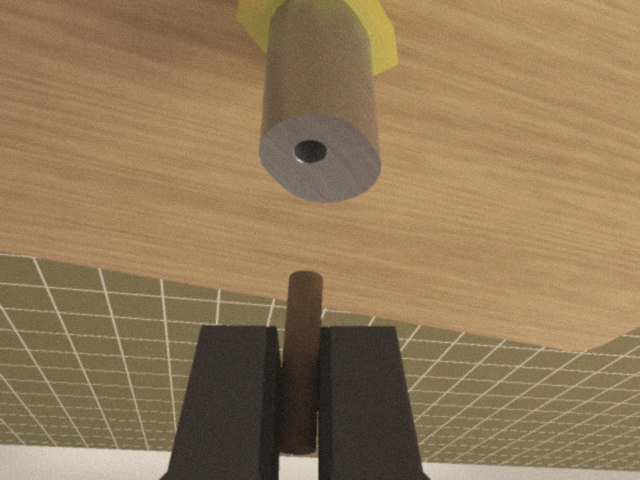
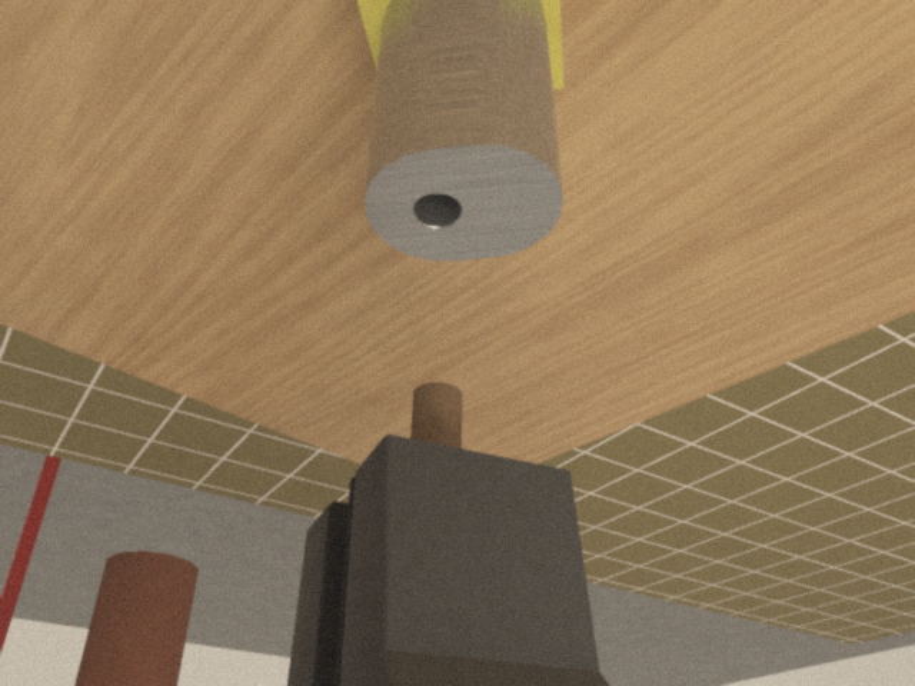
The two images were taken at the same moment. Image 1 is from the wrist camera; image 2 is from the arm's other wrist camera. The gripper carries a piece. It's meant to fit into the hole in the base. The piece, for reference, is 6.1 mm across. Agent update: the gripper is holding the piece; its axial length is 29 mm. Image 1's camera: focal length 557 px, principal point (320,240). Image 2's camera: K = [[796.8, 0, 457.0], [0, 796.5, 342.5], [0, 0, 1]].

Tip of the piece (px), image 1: (306,279)
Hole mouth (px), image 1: (310,152)
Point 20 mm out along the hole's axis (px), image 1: (309,232)
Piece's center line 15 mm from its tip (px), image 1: (301,359)
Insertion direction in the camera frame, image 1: [0.00, -0.83, 0.56]
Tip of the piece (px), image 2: (437,394)
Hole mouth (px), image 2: (437,211)
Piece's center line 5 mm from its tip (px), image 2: (436,431)
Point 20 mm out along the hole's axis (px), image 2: (434,326)
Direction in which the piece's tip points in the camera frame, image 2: [0.02, -0.85, 0.53]
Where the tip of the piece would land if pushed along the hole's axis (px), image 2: (441,215)
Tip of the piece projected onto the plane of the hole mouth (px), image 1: (307,155)

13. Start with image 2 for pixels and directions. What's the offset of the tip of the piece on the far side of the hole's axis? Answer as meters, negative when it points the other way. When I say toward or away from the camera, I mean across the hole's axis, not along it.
0.0009

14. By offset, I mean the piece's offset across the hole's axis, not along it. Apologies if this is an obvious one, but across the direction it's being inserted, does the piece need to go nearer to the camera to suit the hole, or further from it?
nearer

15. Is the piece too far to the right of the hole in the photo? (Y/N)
Y

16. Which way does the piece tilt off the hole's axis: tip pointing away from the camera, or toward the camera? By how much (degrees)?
2 deg toward

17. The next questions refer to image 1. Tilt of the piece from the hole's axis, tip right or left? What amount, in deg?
2 deg right

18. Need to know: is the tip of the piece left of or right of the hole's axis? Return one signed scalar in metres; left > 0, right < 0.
0.0006
